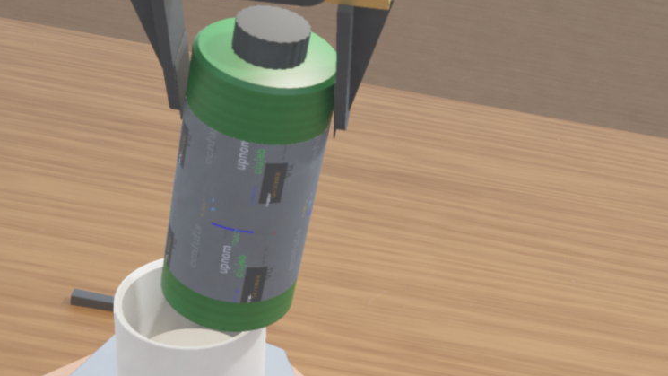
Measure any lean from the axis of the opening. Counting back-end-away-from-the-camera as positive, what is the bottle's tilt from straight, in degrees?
-2 degrees
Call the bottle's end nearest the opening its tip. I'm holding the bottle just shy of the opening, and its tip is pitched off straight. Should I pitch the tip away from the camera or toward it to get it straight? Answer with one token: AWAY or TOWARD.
TOWARD
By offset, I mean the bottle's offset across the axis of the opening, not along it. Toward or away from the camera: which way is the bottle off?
Toward the camera
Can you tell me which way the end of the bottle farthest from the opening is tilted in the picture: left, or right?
Right
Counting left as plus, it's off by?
-16.1 mm
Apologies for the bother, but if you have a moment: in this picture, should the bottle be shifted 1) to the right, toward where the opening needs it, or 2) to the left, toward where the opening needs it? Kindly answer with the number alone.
2
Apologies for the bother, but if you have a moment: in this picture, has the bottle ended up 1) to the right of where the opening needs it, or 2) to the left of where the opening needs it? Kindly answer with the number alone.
1
